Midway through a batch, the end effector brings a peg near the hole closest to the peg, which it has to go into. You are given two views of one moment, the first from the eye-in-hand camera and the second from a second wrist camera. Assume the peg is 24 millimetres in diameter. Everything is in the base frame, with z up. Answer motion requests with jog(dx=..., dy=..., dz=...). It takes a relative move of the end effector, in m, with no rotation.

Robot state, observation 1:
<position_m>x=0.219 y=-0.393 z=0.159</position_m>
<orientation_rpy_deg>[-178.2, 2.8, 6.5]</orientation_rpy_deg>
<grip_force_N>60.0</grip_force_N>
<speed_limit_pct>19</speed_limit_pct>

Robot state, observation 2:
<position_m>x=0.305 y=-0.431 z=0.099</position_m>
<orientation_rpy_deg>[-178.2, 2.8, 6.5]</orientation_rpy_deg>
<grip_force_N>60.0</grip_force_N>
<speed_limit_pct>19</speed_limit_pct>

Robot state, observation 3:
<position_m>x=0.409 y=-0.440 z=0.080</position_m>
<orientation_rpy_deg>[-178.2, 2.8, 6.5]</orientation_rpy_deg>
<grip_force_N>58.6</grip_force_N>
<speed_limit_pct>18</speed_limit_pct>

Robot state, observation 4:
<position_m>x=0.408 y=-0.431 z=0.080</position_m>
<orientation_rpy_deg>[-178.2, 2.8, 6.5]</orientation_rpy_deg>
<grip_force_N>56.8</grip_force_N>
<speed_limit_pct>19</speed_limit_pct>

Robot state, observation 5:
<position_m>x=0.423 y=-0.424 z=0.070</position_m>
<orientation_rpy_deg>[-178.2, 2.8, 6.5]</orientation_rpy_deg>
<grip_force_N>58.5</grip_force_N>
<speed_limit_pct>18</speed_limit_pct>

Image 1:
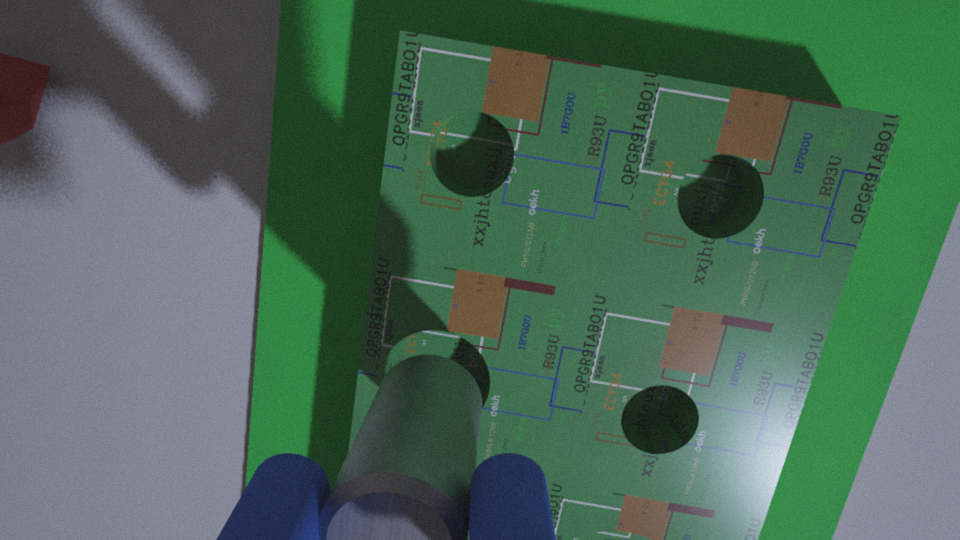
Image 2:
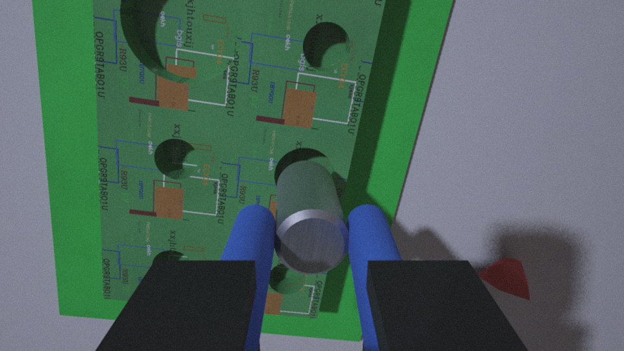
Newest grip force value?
58.5 N
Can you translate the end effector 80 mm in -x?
jog(dx=-0.080, dy=0.000, dz=0.000)
